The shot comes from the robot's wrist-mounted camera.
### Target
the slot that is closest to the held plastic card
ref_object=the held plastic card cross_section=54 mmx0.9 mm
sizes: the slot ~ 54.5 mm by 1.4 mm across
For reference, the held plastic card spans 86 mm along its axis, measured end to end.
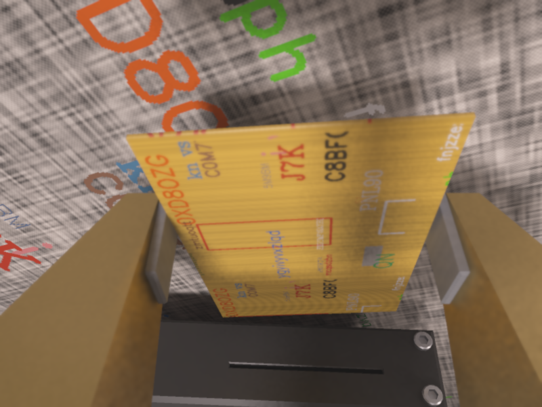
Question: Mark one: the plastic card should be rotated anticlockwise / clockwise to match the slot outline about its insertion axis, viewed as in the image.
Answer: clockwise
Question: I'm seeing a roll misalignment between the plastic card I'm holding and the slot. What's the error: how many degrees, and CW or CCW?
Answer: 2° CCW
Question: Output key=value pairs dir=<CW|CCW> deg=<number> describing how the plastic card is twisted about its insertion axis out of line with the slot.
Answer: dir=CCW deg=2
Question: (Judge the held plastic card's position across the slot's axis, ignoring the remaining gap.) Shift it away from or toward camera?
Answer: Toward
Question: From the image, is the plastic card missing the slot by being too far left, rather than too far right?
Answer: Yes
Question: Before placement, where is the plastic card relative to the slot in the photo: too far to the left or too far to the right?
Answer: It's too far to the left.
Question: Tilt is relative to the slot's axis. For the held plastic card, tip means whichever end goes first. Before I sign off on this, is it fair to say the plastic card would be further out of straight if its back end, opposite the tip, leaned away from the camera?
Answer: No
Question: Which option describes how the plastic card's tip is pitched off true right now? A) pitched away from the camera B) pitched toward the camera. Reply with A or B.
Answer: A
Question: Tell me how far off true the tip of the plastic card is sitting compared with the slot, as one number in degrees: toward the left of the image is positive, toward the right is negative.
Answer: -4°
